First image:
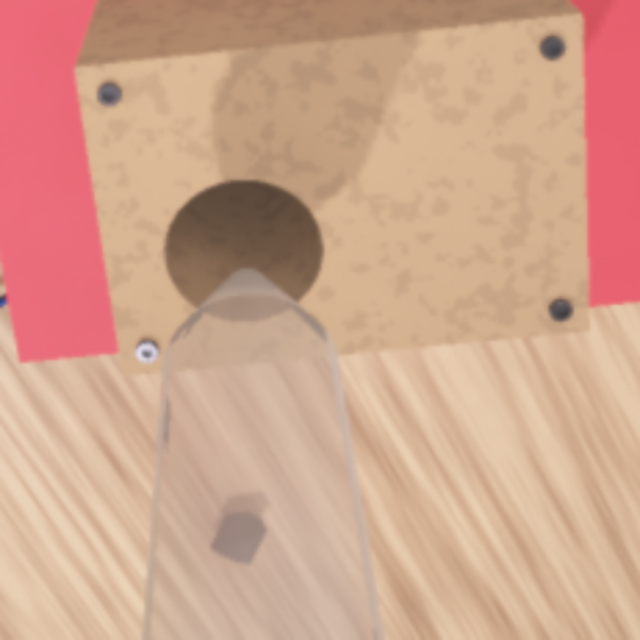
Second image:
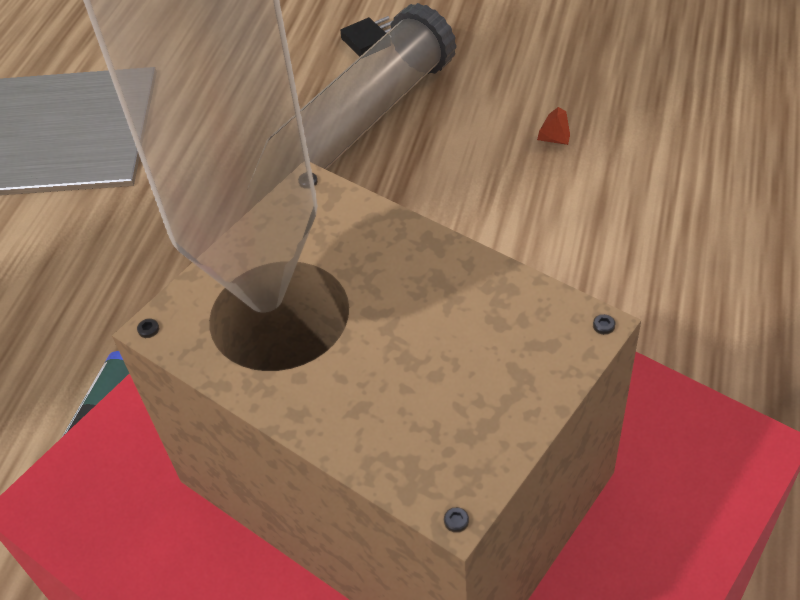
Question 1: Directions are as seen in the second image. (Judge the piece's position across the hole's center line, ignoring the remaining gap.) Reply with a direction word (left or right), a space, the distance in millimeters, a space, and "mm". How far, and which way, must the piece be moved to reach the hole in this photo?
right 1.9 mm
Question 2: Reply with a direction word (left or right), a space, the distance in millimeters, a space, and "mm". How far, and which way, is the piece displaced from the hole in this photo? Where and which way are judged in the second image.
left 1.9 mm
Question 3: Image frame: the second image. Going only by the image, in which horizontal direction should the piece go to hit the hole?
Rightward
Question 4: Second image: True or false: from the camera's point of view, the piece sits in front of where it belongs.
True
